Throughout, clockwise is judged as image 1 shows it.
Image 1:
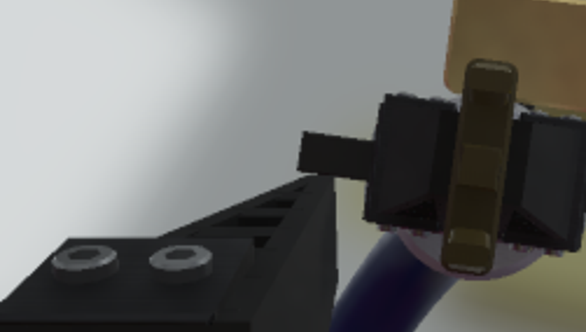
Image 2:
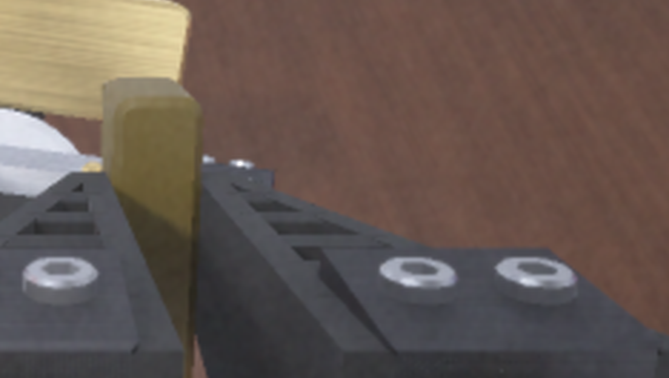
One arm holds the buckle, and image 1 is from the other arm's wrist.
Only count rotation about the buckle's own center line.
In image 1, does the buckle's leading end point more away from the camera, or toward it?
toward
